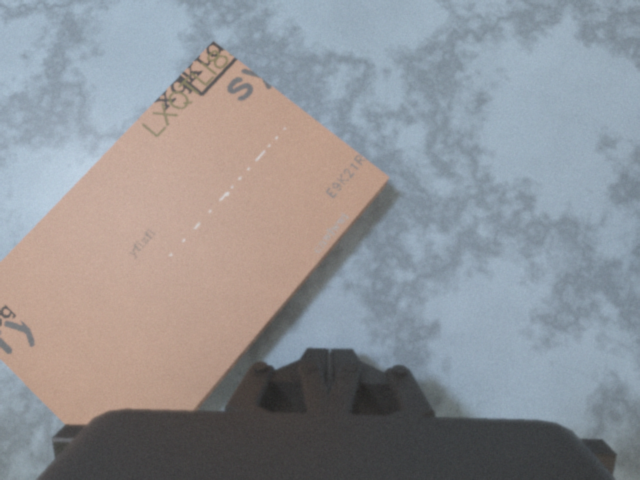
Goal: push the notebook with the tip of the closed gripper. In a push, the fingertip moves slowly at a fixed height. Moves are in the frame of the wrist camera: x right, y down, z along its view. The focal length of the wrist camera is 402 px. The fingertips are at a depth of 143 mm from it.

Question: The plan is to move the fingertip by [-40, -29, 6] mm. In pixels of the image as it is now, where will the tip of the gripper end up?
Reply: [221, 293]

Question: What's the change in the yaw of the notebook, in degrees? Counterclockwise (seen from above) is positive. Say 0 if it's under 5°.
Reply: 0
